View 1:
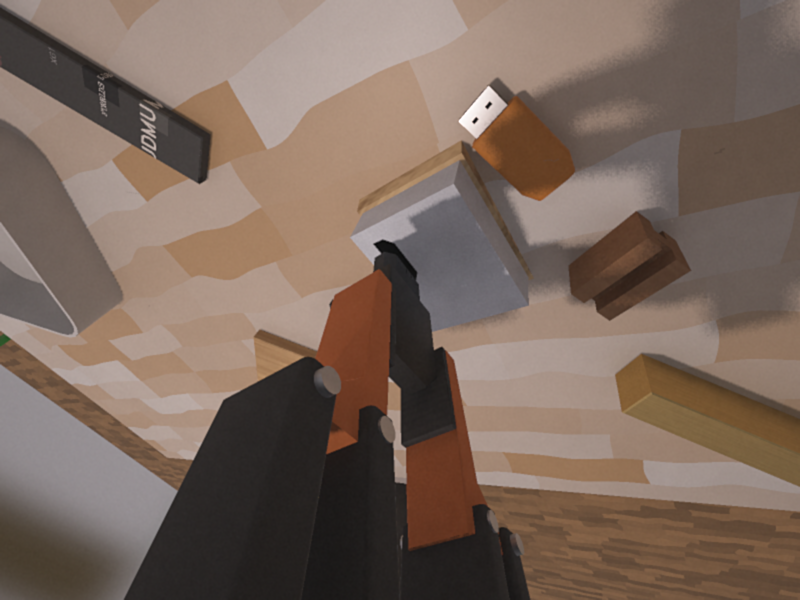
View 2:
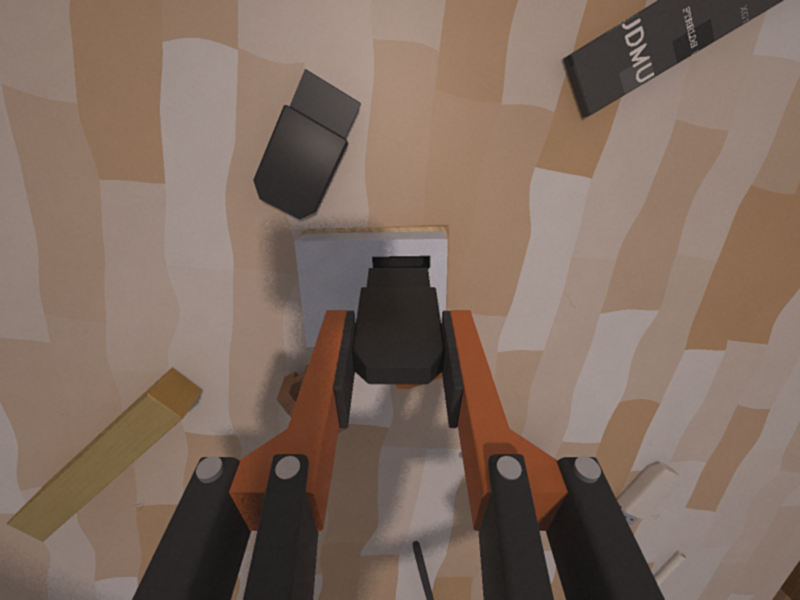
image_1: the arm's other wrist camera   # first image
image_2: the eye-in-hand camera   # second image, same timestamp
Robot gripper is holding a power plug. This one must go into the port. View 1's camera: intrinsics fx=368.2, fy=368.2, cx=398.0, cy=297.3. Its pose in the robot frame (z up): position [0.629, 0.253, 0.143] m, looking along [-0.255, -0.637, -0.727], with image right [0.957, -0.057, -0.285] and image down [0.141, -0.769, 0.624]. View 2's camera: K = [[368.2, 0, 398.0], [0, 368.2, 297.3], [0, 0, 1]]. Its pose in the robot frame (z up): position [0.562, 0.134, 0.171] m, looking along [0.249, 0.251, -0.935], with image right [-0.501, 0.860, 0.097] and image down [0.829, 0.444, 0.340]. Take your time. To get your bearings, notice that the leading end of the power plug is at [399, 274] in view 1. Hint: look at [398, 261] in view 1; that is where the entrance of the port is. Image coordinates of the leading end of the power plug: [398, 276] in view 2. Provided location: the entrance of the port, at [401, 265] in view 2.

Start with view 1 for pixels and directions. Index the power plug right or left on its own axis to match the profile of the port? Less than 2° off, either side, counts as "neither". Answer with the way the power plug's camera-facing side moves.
neither

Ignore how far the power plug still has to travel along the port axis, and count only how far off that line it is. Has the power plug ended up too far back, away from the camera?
No

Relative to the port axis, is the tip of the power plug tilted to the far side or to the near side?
Far side

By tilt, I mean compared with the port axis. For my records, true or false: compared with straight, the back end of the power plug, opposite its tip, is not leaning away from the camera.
True

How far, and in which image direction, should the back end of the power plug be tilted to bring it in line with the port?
10.0° to the left

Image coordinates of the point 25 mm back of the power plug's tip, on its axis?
[399, 313]

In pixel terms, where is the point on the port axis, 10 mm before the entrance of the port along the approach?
[392, 277]

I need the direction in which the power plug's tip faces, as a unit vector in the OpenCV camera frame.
[0.00, -0.59, 0.81]

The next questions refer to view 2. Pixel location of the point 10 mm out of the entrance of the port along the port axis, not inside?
[401, 272]

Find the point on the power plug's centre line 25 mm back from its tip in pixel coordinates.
[398, 315]

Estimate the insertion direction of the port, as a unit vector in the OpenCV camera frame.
[0.01, -0.34, 0.94]

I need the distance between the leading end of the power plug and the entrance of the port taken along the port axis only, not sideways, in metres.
0.0077

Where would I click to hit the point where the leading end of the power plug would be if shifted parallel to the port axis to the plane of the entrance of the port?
[398, 270]

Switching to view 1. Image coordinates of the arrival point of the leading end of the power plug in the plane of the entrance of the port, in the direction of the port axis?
[403, 261]

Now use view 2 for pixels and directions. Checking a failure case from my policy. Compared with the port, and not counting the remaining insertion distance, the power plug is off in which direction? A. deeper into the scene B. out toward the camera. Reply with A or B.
A

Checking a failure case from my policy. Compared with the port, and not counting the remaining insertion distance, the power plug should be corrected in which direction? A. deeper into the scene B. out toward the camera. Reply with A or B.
B
